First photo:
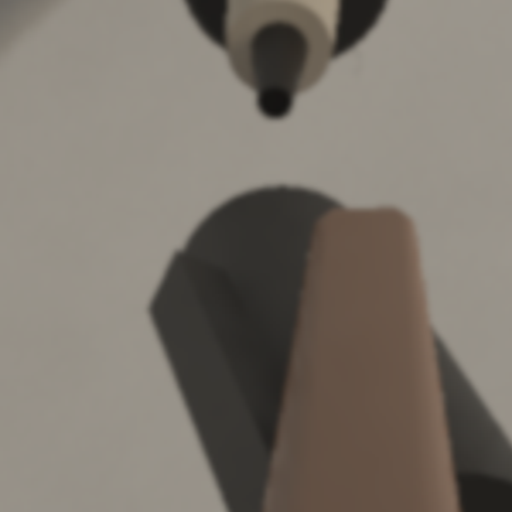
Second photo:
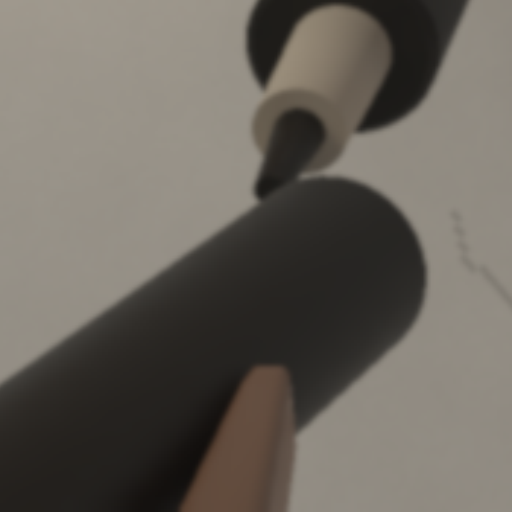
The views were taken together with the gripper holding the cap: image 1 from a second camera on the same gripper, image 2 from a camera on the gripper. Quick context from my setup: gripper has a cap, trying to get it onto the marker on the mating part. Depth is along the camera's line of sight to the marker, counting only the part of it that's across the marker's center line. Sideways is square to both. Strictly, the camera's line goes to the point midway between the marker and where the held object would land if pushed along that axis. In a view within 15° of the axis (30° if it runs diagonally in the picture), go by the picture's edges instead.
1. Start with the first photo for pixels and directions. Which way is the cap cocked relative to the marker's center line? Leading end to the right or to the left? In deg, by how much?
left, 9.3°
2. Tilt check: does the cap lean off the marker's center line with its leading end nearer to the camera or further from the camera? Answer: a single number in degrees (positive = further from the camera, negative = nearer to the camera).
11.3
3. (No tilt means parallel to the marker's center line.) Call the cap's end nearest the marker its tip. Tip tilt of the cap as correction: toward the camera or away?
As correction, the tip should be tilted 11.3° toward the camera.
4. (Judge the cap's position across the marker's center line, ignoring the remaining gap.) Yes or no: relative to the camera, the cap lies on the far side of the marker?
Yes
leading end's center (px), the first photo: [277, 286]
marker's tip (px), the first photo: [274, 103]
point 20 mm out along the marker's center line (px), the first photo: [260, 277]
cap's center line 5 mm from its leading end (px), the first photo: [293, 314]
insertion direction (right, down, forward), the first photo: [0.01, -0.42, 0.91]
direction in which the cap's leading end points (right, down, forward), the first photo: [-0.17, -0.24, 0.96]
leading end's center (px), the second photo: [336, 267]
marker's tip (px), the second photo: [269, 190]
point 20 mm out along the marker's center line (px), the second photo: [171, 382]
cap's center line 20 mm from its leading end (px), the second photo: [159, 408]
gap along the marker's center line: 9.3 mm
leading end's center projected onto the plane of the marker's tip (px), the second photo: [372, 185]
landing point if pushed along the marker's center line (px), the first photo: [283, 206]
